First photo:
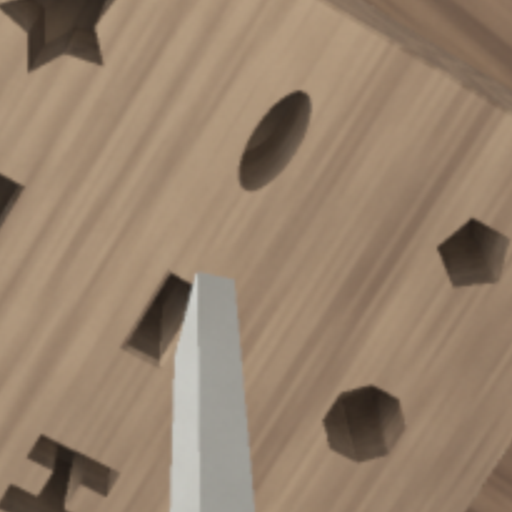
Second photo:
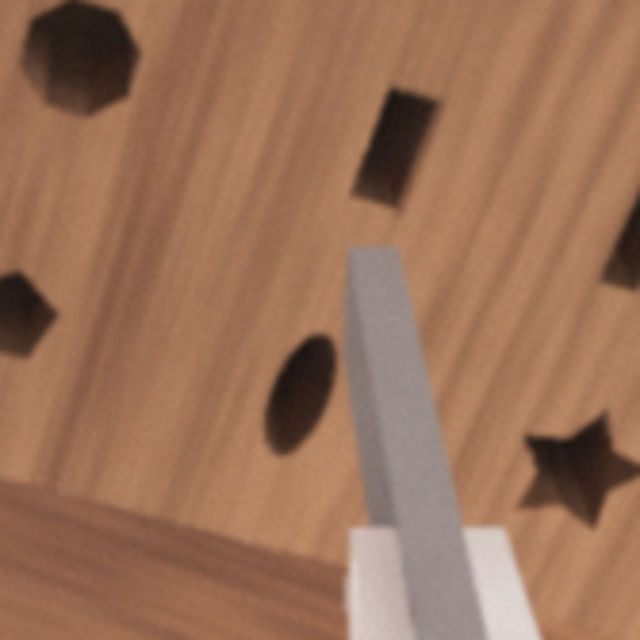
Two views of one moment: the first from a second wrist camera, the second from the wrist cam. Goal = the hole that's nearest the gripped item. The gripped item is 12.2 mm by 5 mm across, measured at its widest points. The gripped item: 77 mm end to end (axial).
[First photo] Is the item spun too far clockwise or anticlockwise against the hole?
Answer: anticlockwise
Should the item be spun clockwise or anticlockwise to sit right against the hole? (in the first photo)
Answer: clockwise
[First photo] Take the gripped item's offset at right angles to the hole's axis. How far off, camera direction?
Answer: 8.1 mm too close to the camera.
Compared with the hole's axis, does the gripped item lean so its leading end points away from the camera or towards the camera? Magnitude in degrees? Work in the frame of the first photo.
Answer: 0.0 degrees
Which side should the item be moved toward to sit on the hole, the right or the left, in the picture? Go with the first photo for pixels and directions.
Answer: left
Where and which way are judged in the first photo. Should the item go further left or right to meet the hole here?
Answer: left
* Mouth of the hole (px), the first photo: (164,319)
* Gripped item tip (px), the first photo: (204,317)
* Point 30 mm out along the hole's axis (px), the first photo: (159,424)
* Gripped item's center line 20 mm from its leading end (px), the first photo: (206,391)
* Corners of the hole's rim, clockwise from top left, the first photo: (170,273), (203,291), (159,363), (125,346)
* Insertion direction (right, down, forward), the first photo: [-0.11, -0.19, 0.98]
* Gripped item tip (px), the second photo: (369,300)
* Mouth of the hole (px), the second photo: (393,151)
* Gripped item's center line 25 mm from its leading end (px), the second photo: (392,420)
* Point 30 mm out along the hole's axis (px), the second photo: (422,269)
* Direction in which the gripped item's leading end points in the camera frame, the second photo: [-0.01, -0.53, 0.85]
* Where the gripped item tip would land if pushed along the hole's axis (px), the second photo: (356,230)
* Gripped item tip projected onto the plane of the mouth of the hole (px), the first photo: (203,266)
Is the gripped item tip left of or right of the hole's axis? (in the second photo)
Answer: Left
